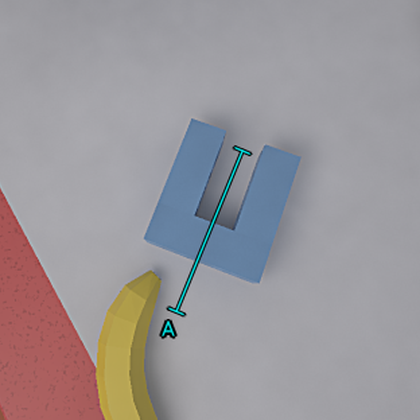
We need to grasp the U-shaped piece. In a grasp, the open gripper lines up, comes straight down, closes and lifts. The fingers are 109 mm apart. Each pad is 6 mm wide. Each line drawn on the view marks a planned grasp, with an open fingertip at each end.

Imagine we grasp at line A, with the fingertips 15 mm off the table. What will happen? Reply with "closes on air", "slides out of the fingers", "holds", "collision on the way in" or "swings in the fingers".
holds
